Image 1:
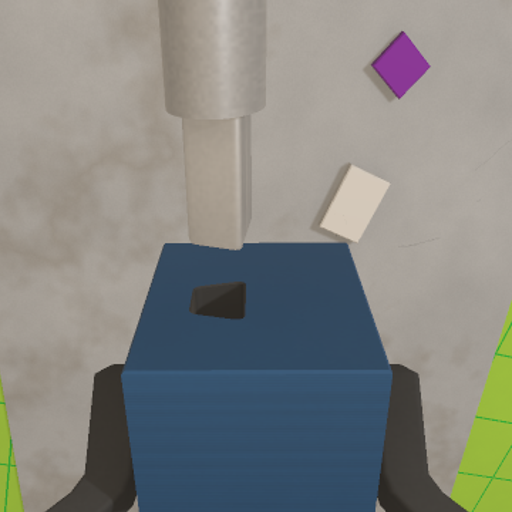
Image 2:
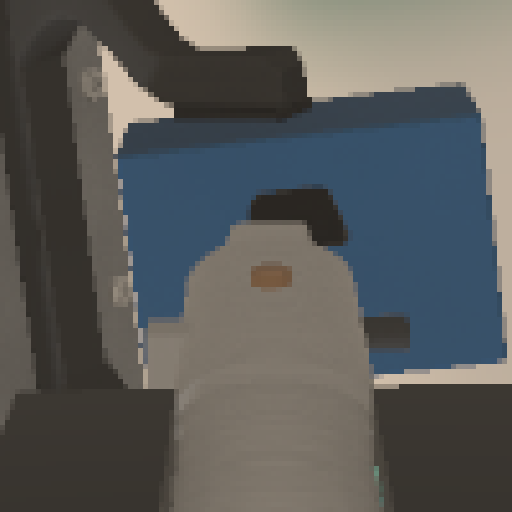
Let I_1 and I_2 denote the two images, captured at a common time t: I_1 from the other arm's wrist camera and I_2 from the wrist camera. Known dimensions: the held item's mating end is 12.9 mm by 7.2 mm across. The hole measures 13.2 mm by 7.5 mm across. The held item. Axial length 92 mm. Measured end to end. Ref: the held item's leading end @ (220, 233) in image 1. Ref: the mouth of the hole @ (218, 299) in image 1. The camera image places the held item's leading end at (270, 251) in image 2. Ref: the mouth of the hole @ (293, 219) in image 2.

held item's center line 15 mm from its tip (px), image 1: (216, 110)
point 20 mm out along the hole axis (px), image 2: (296, 262)
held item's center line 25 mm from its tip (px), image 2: (271, 312)
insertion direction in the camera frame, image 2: [0.03, -0.15, 0.99]
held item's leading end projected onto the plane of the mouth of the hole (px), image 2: (269, 228)
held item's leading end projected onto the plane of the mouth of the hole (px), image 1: (223, 308)
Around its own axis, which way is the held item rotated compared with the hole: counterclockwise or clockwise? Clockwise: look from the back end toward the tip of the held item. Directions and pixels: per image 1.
clockwise
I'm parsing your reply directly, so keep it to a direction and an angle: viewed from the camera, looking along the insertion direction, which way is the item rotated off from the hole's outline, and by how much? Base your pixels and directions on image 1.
clockwise 5.6°
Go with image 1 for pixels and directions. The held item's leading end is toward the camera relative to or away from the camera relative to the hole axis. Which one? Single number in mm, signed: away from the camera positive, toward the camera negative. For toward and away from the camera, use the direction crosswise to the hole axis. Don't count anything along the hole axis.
-3.2
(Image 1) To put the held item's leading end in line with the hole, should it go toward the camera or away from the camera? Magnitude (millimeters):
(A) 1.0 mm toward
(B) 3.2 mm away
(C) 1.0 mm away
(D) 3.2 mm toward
B
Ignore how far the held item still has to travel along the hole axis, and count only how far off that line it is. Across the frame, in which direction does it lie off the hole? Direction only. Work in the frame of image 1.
right
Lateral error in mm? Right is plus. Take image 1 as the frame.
0.6 mm
